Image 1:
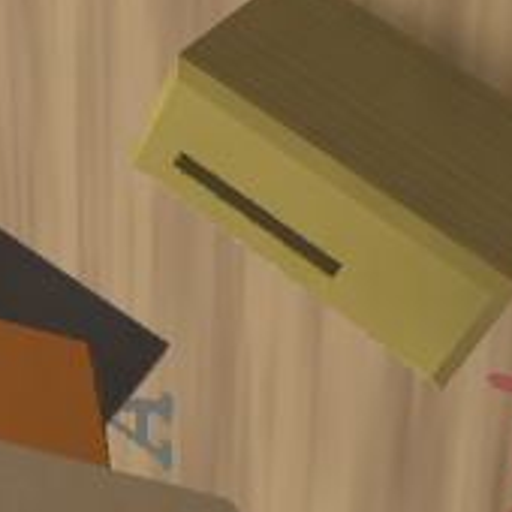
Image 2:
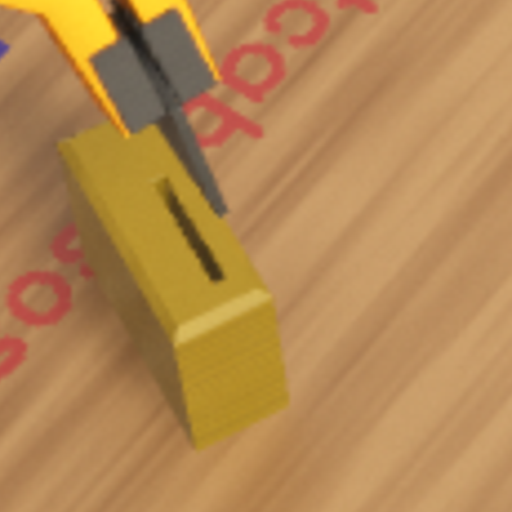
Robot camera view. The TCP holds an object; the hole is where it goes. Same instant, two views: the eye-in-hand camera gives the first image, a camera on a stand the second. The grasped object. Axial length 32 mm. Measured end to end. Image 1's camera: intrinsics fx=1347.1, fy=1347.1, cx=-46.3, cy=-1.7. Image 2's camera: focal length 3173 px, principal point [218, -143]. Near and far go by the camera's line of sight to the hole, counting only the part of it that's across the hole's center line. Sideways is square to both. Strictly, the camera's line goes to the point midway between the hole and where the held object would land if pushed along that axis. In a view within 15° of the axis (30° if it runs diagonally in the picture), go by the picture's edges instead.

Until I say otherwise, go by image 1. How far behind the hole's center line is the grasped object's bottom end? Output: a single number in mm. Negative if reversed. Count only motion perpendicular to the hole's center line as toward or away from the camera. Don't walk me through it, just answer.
+2
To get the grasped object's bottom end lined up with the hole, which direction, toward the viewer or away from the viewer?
Toward
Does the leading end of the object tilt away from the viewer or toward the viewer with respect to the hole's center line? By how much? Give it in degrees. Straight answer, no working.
Away, 8 degrees
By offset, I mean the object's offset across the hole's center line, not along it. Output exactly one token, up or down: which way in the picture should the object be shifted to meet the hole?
down
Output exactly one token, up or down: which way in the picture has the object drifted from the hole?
up
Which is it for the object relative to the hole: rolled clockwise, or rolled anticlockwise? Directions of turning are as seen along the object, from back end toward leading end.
Anticlockwise
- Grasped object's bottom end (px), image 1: [77, 288]
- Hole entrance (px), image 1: [255, 214]
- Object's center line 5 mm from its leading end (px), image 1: [57, 307]
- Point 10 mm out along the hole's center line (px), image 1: [220, 250]
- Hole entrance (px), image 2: [188, 228]
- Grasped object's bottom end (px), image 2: [190, 167]
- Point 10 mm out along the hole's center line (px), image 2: [182, 198]
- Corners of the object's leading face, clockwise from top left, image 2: [153, 122], [163, 116], [229, 212], [218, 219]
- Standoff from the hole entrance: 31 mm
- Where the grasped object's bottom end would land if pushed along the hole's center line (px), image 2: [209, 265]
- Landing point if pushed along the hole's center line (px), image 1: [201, 174]
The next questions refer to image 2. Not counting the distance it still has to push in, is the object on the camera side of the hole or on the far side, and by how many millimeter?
On the camera side, 8 mm.
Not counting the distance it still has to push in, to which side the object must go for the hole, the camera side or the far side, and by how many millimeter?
To the far side, 8 mm.
